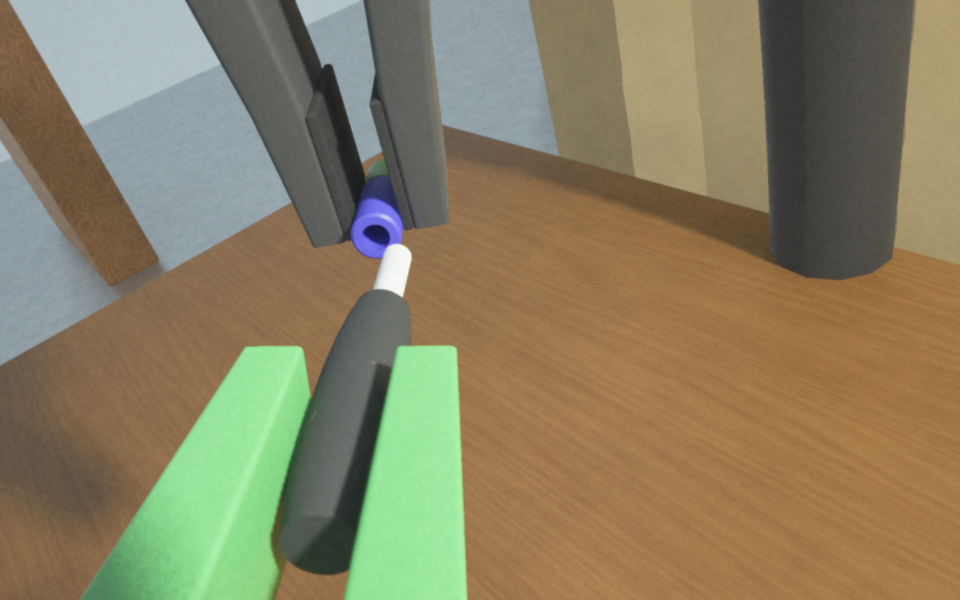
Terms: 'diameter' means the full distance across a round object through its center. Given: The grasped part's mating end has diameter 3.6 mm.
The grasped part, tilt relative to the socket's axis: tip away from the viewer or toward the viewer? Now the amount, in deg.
toward, 1.0°

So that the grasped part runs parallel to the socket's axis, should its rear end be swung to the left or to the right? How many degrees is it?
right, 3.1°

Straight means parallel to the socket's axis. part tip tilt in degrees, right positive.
3.1

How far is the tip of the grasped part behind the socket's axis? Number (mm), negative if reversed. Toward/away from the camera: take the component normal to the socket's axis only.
-2

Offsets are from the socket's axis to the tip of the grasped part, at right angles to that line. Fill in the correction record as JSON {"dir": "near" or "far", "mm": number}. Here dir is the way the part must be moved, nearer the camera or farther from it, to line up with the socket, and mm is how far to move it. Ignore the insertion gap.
{"dir": "far", "mm": 2}
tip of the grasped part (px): (397, 256)
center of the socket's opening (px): (375, 237)
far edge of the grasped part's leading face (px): (395, 268)
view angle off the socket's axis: 25.5°
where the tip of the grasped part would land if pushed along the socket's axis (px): (401, 227)
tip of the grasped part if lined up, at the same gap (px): (369, 267)
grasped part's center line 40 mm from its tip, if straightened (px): (367, 465)
